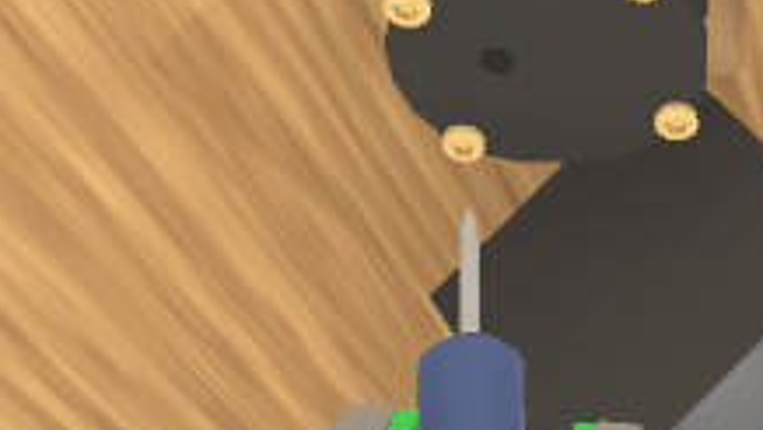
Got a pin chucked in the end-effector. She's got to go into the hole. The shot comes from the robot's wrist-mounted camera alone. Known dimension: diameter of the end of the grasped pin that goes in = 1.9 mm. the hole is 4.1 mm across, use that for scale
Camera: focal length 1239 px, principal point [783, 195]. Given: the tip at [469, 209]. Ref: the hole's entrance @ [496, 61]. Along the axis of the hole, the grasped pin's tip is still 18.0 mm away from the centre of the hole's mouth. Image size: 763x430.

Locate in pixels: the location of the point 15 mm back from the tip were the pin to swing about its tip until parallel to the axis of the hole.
[448, 315]
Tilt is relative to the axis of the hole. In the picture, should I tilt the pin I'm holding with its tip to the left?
No
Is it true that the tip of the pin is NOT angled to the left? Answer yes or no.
no
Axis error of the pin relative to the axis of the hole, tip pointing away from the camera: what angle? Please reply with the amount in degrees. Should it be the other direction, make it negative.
-1
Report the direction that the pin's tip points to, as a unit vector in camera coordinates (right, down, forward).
[-0.17, -0.75, 0.64]
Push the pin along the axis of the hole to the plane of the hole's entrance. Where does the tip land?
[490, 101]
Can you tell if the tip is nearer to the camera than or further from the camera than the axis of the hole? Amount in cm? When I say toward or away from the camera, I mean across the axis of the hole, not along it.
0.65 cm further
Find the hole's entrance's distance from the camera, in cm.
15.0 cm
